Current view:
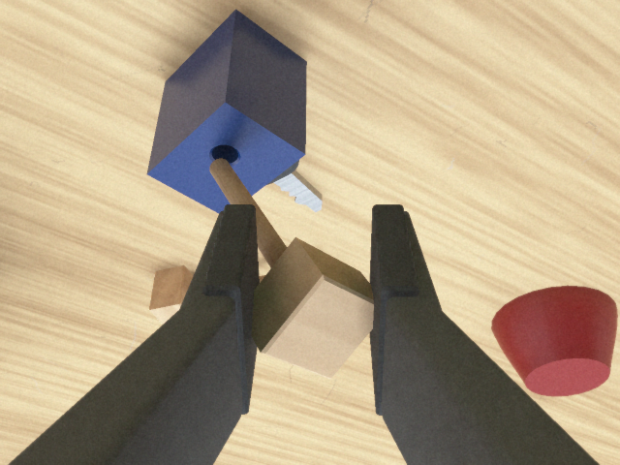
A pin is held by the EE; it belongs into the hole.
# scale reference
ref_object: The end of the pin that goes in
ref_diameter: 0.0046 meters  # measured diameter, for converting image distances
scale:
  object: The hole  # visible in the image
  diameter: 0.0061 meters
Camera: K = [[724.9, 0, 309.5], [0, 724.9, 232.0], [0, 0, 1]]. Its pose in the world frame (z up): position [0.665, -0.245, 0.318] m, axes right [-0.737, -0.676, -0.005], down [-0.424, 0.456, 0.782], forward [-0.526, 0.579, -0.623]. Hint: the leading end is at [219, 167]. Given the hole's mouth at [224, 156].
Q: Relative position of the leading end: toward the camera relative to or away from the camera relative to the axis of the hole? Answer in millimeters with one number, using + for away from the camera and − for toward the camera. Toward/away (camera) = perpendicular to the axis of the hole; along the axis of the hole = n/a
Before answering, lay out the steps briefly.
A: Leading end at [219, 167], hole at [224, 156]
Gap along the axis ≈ 3.2 mm
Pushed straight in, it lands at [220, 157]
Its miss has a component of 2.0 px away from the camera
Scale that way ≈ 3.07 px/mm
Offset = 2.0 / 3.07 = 0.7 mm
Final answer: 0.7
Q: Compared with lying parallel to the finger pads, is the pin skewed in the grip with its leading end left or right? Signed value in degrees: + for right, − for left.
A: -24
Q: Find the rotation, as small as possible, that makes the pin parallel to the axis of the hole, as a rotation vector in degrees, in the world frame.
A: [-28, 6, 0]
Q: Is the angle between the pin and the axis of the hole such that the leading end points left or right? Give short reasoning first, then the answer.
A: Leading end at [219, 167]
50 mm back along its center line: [304, 296]
If it were straight, that would be at [196, 367]
The difference has a component of 96.3 px right
At about 5.64 px/mm, that's 96.3 / 5.64 = 17.1 mm
Its tail end leans asin(17.1 / 50) = 20° that way, so its leading end points left
Final answer: Left
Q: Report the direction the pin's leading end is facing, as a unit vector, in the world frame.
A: [0.10, 0.47, -0.88]
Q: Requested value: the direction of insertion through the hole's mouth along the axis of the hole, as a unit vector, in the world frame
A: [0.00, 0.00, -1.00]
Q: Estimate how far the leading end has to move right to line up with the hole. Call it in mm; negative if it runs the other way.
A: 0.9
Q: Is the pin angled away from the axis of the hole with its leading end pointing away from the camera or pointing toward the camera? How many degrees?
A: Away, 21°
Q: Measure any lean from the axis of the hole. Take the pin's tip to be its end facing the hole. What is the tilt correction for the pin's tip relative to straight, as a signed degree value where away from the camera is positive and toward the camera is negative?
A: -21°
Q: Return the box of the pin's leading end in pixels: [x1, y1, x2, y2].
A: [209, 158, 229, 176]
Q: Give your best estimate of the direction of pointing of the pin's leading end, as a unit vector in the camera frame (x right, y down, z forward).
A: [-0.39, -0.51, 0.76]
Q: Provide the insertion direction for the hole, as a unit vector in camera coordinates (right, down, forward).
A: [0.01, -0.78, 0.62]
